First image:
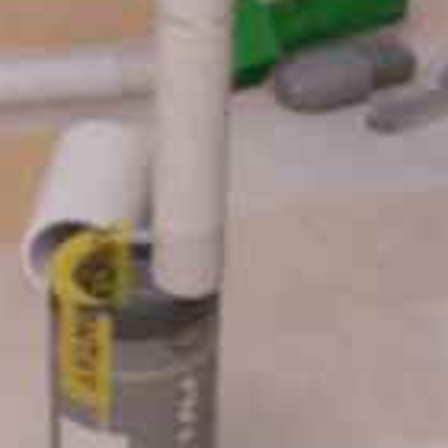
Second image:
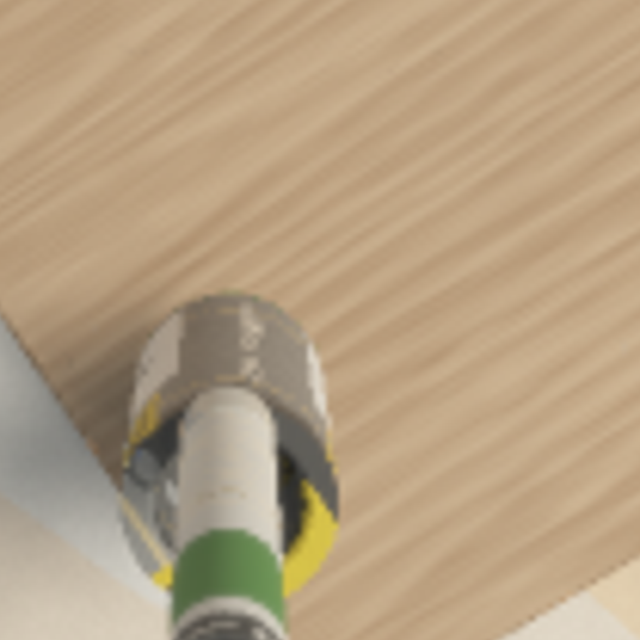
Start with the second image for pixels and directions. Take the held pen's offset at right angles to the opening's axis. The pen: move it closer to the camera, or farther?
Farther
